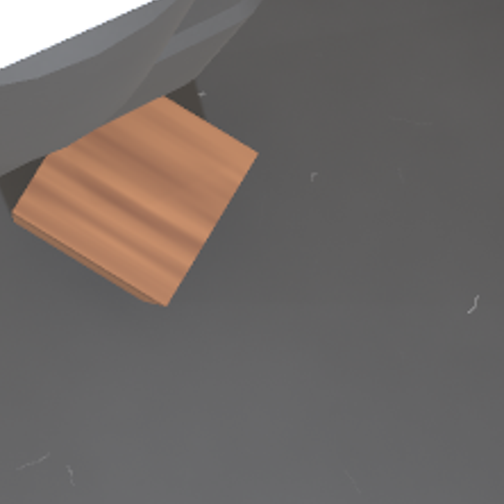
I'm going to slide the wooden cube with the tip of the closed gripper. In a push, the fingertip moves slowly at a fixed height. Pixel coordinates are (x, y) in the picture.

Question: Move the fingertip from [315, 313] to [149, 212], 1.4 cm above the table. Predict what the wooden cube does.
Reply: It slides along with almost no turn.
